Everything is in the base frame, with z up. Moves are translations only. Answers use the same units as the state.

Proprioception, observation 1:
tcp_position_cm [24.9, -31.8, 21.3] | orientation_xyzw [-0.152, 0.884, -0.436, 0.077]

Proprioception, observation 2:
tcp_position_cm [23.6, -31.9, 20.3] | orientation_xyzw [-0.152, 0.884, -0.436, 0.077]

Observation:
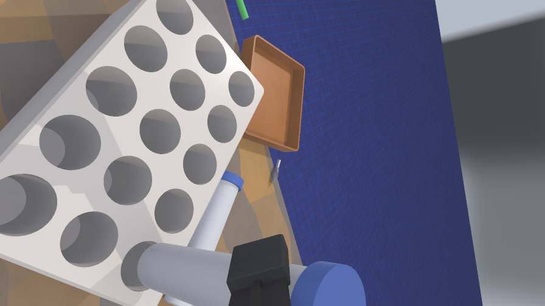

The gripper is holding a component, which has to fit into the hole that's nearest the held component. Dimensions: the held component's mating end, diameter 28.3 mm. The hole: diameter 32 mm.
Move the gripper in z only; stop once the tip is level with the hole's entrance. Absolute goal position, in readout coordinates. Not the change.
[23.6, -31.9, 19.1]
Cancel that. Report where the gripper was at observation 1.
[24.9, -31.8, 21.3]
